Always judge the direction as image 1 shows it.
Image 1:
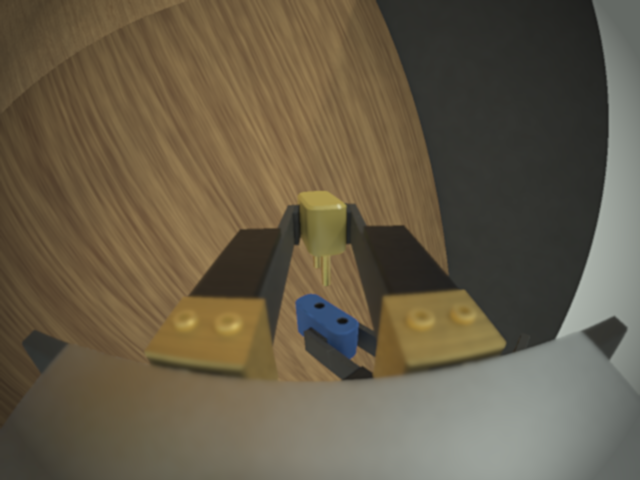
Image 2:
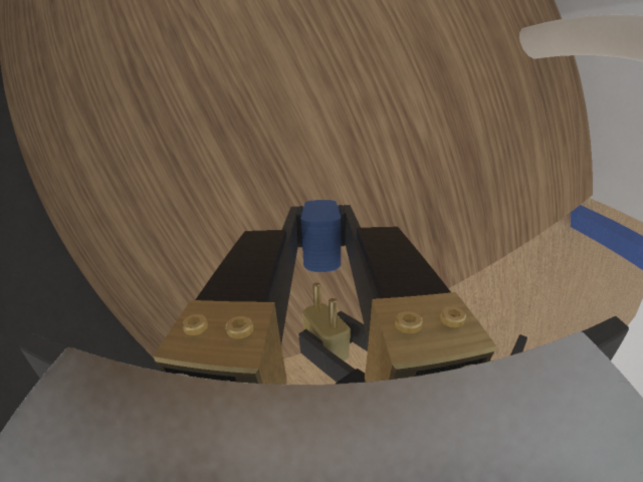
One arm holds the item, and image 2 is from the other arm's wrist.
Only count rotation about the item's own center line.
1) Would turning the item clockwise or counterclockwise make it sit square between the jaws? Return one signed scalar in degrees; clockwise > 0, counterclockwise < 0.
14

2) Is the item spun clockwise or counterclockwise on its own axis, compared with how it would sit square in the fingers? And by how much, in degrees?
counterclockwise, 14°
